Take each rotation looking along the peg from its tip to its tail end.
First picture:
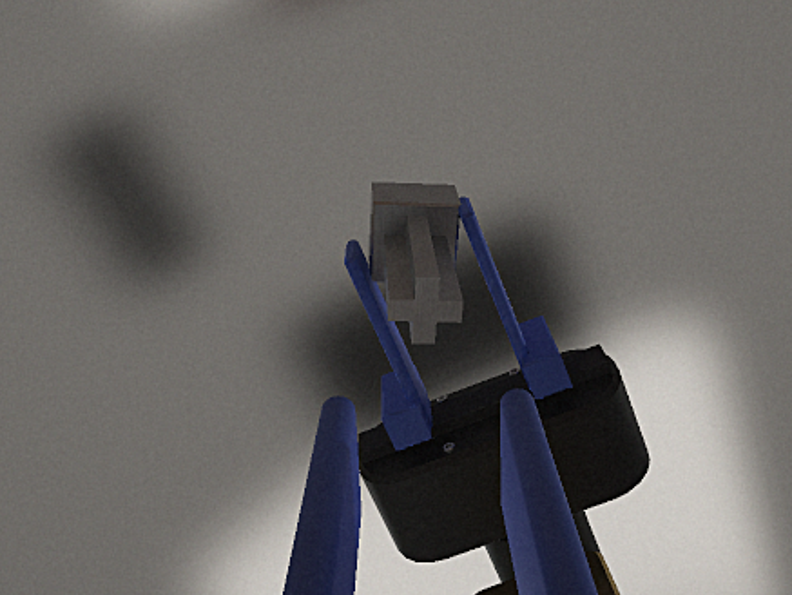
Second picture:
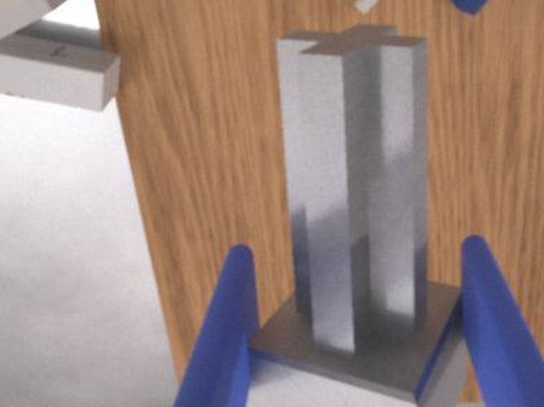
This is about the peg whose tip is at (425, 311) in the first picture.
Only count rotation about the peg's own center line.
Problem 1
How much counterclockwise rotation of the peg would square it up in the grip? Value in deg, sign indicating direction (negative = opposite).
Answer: +25
